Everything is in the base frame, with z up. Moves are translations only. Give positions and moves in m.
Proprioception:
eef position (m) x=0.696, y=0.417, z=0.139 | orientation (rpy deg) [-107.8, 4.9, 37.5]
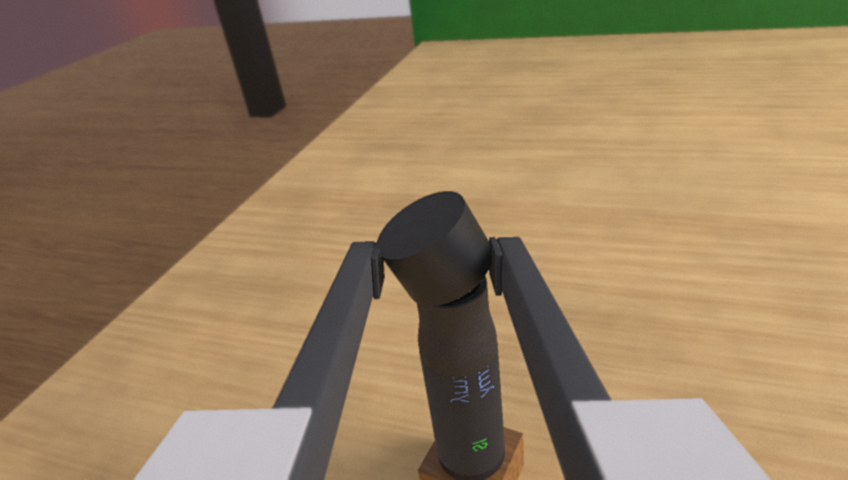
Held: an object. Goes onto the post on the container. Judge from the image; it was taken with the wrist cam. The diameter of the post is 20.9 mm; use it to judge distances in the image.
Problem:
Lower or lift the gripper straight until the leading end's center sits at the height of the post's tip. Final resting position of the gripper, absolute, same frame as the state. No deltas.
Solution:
x=0.696, y=0.417, z=0.134
